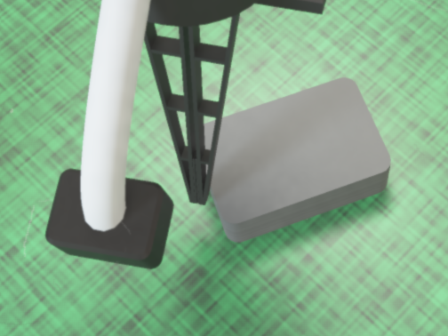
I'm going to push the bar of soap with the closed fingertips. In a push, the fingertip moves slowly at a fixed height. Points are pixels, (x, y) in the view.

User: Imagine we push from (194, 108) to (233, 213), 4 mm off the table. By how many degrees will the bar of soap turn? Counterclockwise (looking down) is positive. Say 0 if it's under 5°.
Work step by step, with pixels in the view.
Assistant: In the view, it goes mostly down.
The center of mass is at (291, 158). Projected to the push's height, it's at (292, 165).
The push's line passes left of the center of mass.
Pushing down, left of the center of mass, turns it counterclockwise.
Answer: 39
